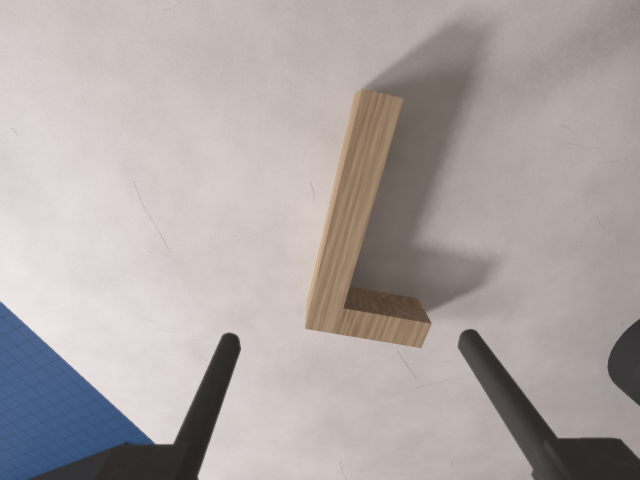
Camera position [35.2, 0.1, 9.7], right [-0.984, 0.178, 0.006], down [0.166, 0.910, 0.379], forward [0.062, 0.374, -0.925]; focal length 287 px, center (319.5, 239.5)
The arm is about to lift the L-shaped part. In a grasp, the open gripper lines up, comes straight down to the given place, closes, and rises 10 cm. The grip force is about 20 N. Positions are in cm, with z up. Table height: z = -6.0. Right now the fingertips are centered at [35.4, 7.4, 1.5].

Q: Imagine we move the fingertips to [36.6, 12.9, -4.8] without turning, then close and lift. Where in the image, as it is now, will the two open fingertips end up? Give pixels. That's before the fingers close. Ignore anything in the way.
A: [272, 341] and [394, 339]

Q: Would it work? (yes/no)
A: no
